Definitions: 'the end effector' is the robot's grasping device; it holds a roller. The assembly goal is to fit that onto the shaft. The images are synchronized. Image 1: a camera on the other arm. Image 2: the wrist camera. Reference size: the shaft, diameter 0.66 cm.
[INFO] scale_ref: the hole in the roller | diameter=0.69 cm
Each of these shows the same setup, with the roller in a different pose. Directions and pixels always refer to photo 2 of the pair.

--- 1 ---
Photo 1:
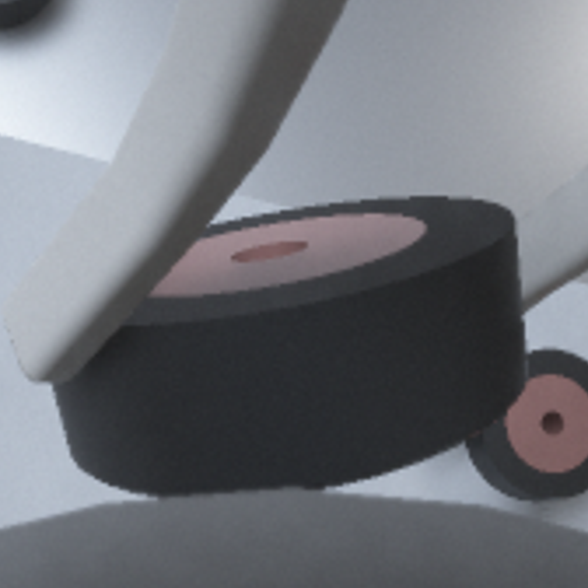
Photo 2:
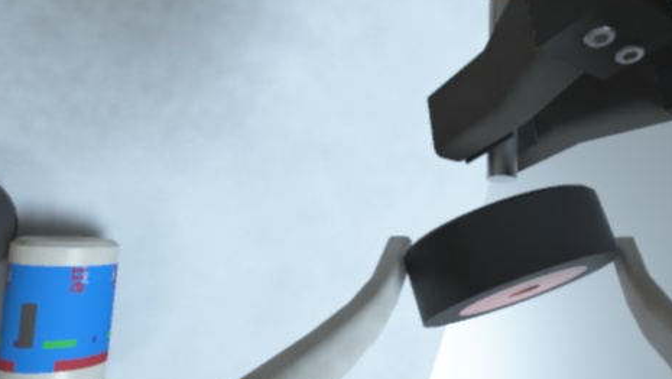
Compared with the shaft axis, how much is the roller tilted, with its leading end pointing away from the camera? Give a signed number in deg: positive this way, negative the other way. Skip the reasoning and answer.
4.4

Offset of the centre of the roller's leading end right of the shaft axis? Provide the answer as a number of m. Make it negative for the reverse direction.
0.0000

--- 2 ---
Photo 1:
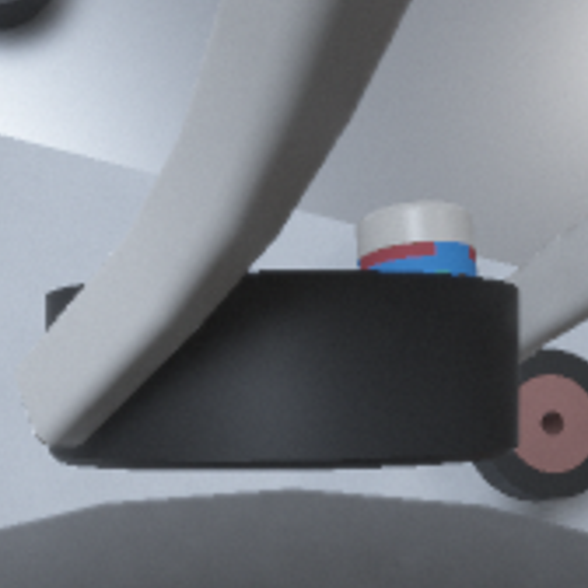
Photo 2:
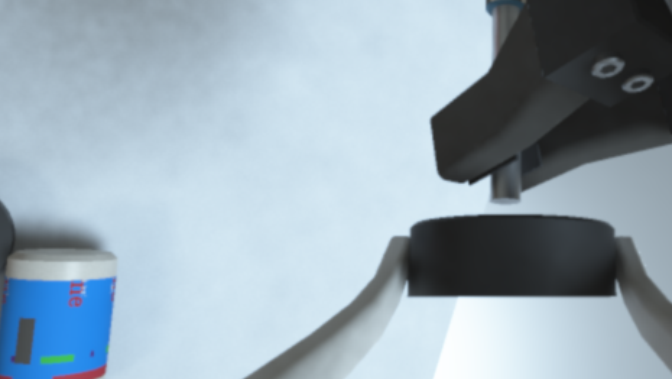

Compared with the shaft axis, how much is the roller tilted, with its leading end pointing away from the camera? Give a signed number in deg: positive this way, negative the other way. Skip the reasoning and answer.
-2.5

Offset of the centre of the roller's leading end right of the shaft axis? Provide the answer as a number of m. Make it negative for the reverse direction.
0.0016

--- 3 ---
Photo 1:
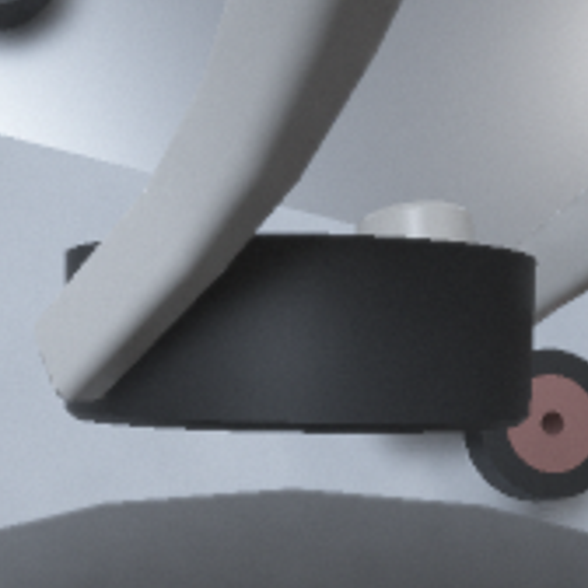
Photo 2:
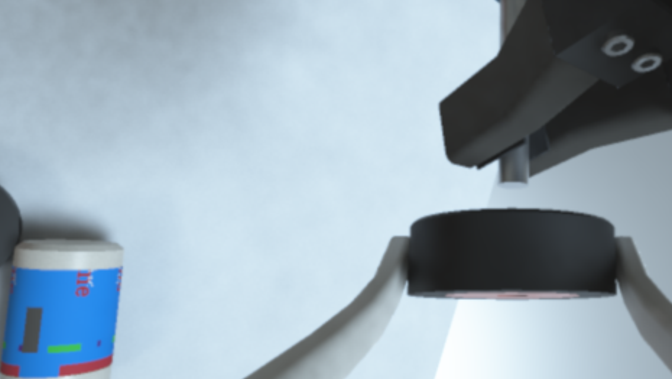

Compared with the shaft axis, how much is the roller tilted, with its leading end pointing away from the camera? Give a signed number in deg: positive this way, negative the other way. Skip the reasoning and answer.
0.0

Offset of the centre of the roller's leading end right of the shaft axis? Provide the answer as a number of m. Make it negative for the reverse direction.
0.0000

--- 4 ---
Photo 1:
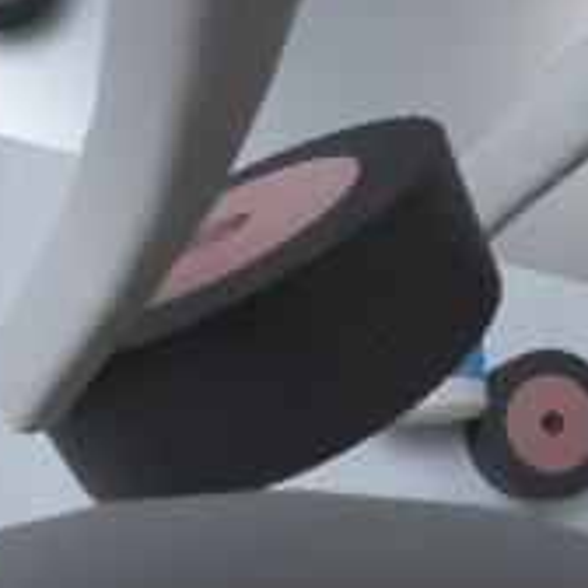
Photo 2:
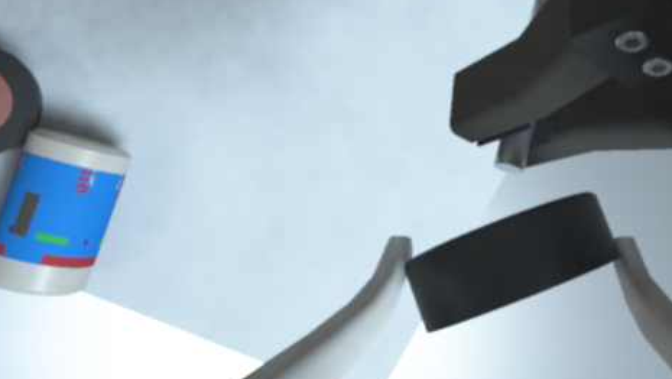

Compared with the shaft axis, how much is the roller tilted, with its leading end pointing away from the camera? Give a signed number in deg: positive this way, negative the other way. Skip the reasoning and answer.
-3.9

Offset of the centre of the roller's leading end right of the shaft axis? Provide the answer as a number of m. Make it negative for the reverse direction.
0.0013

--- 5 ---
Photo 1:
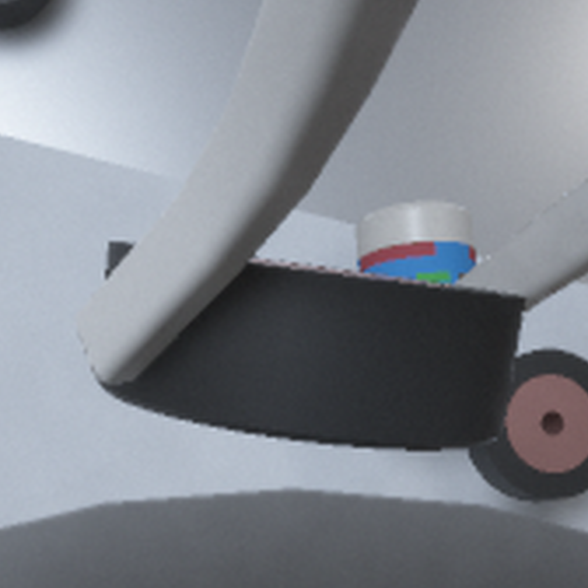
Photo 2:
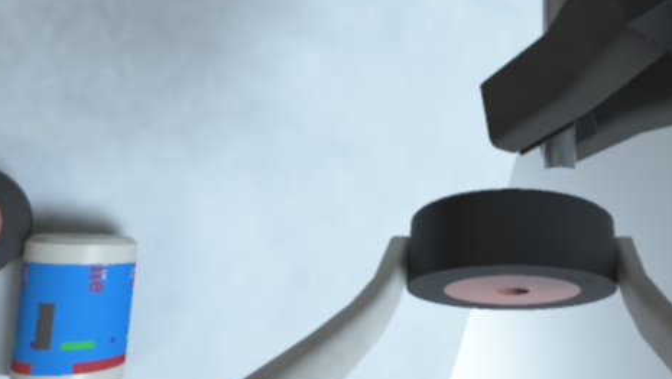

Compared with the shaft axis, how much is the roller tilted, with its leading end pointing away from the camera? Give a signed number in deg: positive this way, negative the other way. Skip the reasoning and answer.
9.0

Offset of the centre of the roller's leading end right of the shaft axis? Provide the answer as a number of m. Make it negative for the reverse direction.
-0.0096

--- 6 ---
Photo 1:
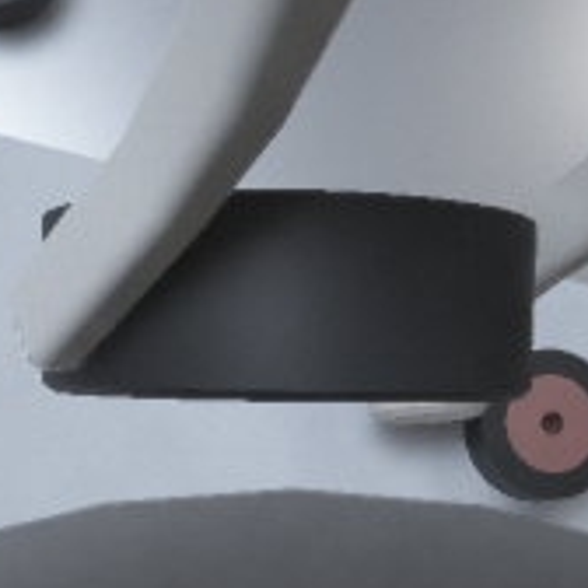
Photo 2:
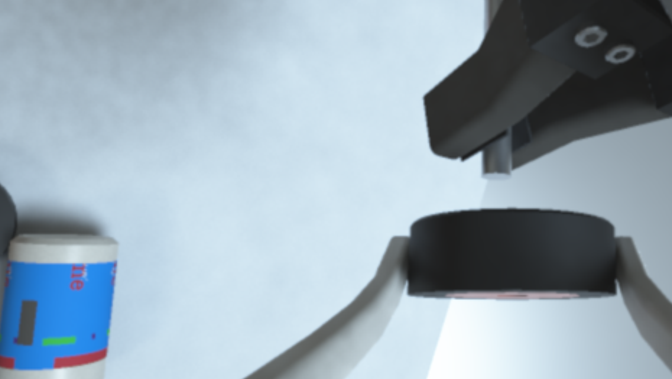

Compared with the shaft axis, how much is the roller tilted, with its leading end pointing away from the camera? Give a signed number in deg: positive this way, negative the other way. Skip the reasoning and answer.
0.0

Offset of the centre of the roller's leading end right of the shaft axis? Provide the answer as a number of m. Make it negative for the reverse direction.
0.0036
